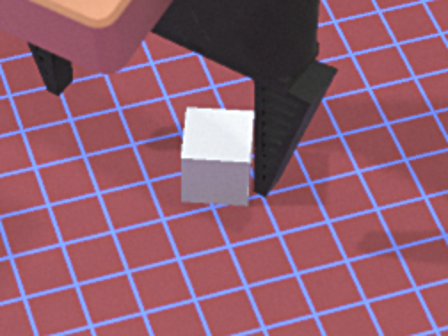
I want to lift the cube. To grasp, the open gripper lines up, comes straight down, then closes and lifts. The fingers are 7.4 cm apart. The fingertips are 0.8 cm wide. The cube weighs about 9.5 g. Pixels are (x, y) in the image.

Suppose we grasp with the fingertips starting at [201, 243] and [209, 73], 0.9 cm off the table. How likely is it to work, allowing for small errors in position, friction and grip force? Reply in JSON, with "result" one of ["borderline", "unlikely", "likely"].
{"result": "likely"}
